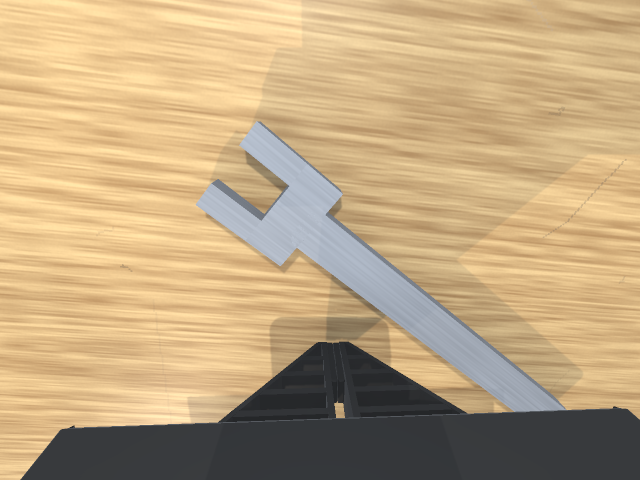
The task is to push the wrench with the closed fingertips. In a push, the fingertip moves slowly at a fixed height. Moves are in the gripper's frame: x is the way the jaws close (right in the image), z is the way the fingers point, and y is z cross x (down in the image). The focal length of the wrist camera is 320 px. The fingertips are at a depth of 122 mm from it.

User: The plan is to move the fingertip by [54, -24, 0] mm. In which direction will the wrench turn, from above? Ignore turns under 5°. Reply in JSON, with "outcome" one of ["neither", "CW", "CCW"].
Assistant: {"outcome": "CCW"}

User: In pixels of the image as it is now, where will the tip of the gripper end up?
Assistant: [482, 293]

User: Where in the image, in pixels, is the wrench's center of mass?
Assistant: [404, 301]

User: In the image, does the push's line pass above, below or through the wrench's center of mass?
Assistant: Below it
